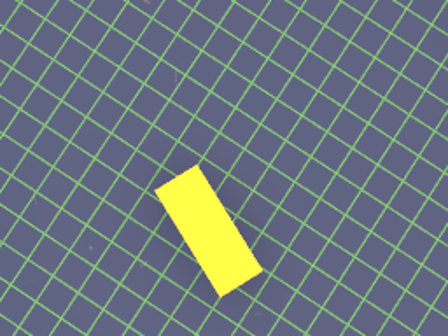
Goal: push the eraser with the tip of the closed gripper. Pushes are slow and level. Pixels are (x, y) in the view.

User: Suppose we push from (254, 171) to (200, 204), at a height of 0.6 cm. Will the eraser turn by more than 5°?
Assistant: Yes
